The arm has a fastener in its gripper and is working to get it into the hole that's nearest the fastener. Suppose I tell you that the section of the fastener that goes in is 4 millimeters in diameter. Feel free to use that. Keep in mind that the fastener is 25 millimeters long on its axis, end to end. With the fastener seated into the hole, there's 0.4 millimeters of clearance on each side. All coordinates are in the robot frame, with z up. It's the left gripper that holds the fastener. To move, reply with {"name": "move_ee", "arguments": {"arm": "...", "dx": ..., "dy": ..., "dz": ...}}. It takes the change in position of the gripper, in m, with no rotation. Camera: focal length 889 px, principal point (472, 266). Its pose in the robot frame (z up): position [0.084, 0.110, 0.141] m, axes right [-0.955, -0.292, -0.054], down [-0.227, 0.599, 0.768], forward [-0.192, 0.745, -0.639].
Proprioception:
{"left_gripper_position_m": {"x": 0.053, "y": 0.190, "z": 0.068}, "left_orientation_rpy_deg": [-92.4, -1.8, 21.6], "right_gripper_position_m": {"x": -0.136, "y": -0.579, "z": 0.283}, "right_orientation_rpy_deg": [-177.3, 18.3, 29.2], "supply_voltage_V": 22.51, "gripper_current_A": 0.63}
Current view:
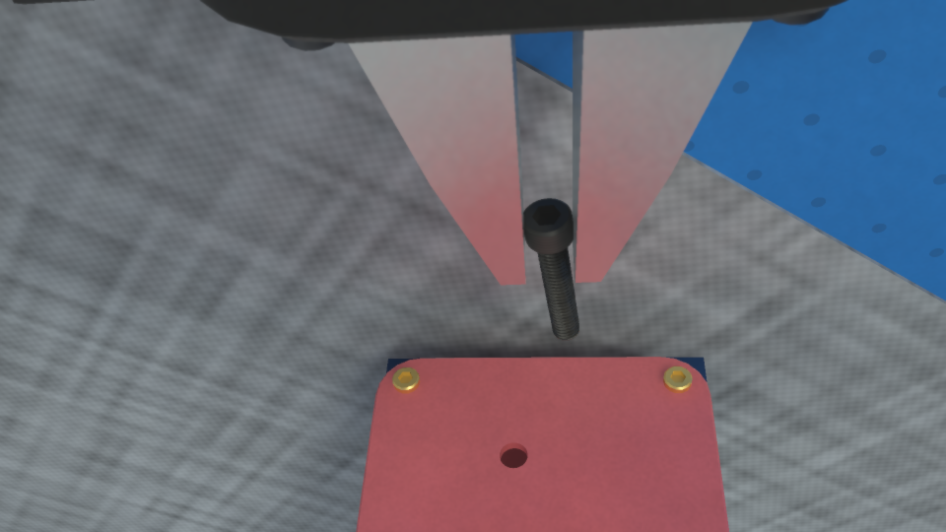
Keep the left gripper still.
{"name": "move_ee", "arguments": {"arm": "left", "dx": 0.000, "dy": 0.000, "dz": 0.000}}
